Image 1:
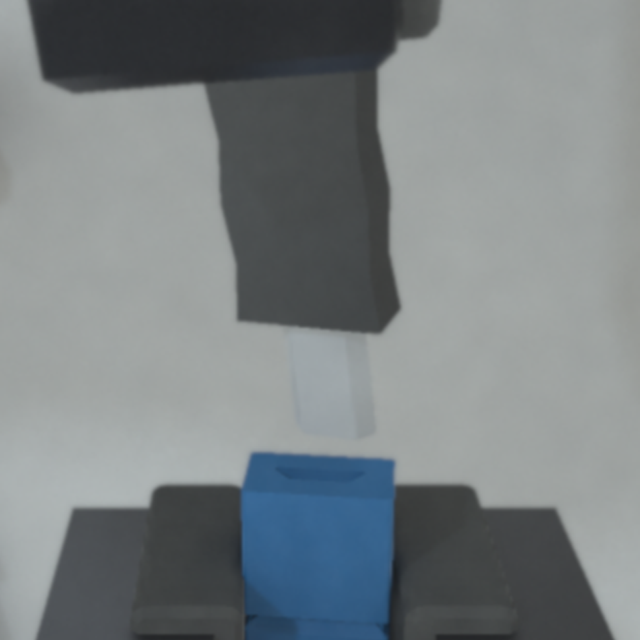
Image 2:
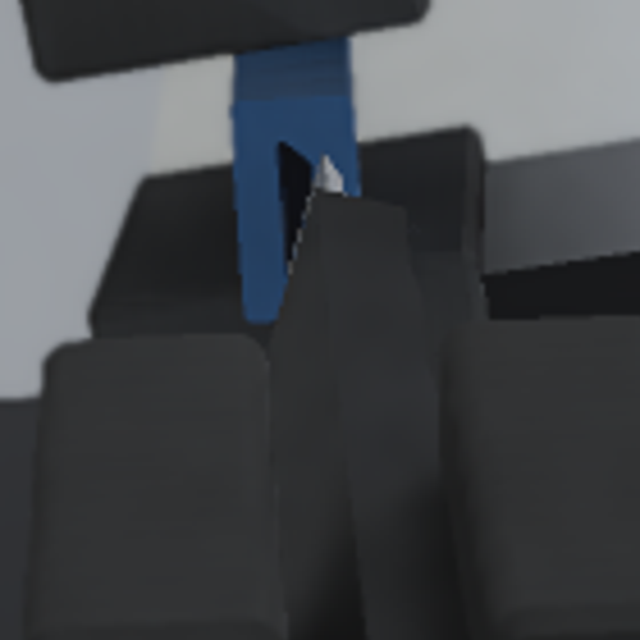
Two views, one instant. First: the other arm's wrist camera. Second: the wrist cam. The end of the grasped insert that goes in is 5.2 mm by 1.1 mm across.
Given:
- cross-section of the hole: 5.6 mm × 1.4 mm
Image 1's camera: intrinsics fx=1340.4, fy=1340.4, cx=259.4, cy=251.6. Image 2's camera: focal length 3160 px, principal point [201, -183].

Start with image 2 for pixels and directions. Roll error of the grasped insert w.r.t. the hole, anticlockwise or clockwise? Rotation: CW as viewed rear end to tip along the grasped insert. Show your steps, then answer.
Across its tip, its midline runs from [304, 213] to [331, 219]
Matched to the hole, that would run from [303, 217] to [331, 215]
So it's rolled about 19° clockwise
Answer: clockwise
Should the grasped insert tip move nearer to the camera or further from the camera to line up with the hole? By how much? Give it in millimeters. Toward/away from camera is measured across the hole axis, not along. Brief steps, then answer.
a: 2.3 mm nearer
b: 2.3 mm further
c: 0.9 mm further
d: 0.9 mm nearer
Image 2: tip at [317, 216], hole at [298, 209]
Image 1: tip at [332, 432], hole at [319, 474]
Let g be the gap along the axis, d the offset away from image 2's camera, and s the offset to the right in image 2
s ≈ 0.7 mm
In image 2 it looks 0.2 mm out along the axis: 0.32 g + 0.95 d - 0.01 s = 0.2
In image 1 it looks 2.5 mm out along the axis: 0.86 g + 0.07 d - 0.5 s = 2.5
Solving: g = 3.4 mm, d = -0.9 mm
Answer: c
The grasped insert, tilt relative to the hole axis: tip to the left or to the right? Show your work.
Tip at [317, 216]
20 mm back along its center line: [348, 481]
If it were straight, that would be at [320, 418]
The difference has a component of 28.0 px to the right
At about 31.5 px/mm, that's 28.0 / 31.5 = 0.9 mm
Its rear end leans asin(0.9 / 20) = 3° that way, so its tip points to the left
Answer: left
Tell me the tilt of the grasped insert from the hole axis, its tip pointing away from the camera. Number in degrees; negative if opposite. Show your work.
If it were straight, the grasped insert would be seen about 19° from end-on
It's seen about 25° from end-on
Its rear end leans 25 - 19 = 6° further from the camera, so its tip points nearer to the camera
Answer: -6
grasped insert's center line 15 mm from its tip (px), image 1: [304, 195]
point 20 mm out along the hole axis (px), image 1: [322, 158]
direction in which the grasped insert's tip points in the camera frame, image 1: [0.12, 0.92, 0.38]
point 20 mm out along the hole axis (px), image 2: [297, 403]
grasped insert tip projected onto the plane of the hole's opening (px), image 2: [317, 188]
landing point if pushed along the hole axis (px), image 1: [332, 482]
